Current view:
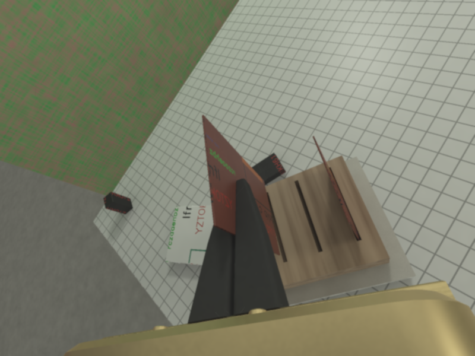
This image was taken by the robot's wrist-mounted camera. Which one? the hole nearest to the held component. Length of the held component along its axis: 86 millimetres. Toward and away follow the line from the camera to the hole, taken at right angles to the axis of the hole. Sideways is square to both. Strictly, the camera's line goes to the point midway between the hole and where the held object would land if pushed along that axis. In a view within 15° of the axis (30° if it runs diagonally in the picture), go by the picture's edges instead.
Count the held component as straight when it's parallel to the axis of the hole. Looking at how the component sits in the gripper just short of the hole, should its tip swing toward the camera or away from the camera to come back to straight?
Its tip should swing 2° toward the camera.

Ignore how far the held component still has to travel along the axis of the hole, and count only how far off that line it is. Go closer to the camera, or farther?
Farther.

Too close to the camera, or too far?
Too close.

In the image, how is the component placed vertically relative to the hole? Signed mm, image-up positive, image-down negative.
+4.1 mm

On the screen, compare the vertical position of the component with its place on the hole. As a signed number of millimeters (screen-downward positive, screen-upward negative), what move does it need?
+4.1 mm

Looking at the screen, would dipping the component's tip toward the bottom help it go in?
No

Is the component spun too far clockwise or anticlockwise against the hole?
clockwise

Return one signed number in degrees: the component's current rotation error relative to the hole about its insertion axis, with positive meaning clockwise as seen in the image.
3

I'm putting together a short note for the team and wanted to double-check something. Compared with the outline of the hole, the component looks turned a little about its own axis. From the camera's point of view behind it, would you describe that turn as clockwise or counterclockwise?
Clockwise
